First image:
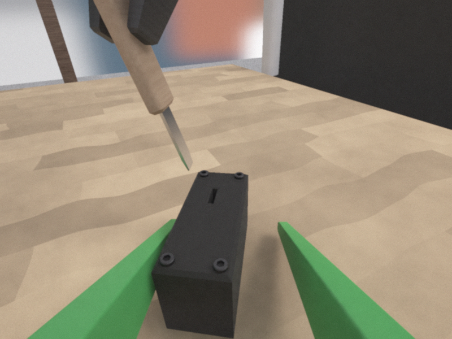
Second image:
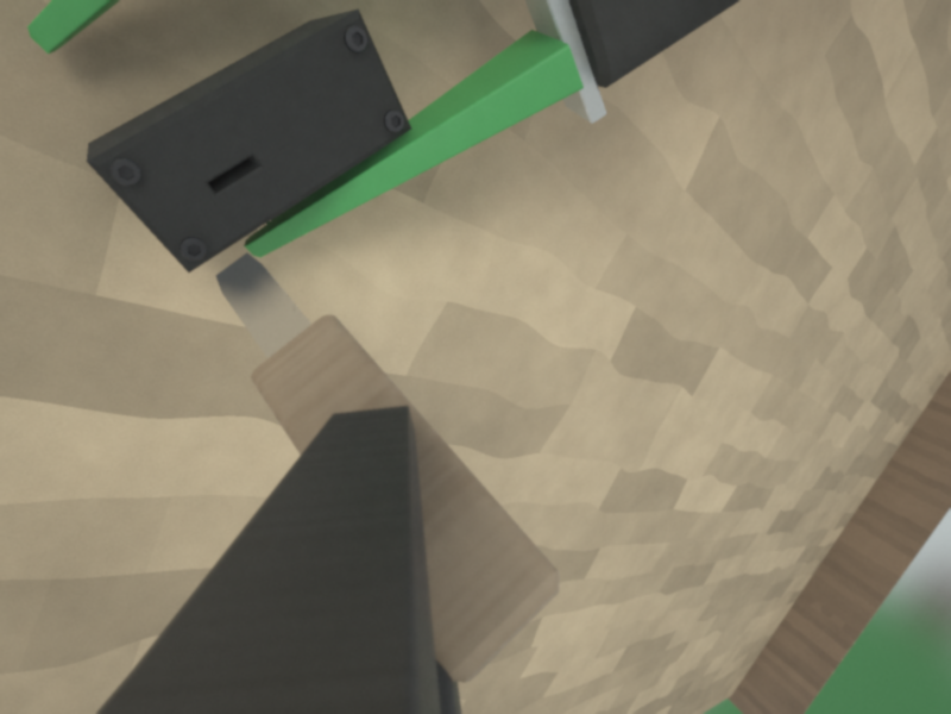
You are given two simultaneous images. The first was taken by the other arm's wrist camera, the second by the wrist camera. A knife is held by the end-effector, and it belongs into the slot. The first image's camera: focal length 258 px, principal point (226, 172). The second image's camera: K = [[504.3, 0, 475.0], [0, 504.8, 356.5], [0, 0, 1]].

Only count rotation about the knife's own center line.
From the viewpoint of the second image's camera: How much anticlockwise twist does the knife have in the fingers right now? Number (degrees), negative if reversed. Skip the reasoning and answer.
22
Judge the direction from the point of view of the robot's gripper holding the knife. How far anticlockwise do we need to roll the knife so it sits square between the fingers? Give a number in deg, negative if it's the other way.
-22
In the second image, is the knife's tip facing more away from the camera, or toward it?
Away
